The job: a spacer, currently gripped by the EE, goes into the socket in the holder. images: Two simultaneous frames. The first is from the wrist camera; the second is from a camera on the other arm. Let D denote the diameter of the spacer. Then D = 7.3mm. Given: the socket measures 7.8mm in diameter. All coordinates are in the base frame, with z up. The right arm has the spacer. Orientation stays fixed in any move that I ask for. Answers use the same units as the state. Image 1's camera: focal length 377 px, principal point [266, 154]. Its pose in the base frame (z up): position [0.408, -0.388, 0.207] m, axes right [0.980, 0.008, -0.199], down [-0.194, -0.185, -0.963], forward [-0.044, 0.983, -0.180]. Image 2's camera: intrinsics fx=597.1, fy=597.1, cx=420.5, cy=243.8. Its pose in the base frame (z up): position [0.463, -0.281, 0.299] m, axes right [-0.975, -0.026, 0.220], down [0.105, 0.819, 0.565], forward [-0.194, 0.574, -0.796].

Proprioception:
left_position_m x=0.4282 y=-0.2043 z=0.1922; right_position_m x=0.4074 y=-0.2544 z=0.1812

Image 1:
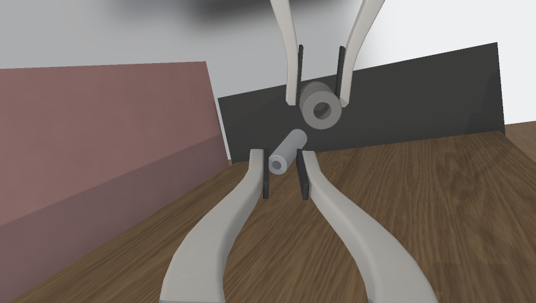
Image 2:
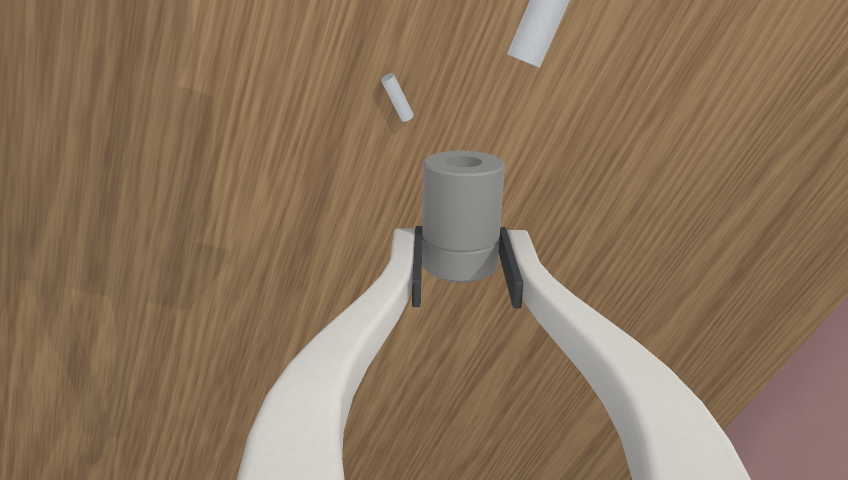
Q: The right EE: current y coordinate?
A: -0.2544

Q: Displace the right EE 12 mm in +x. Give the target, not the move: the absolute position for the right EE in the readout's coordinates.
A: x=0.4194 y=-0.2544 z=0.1812
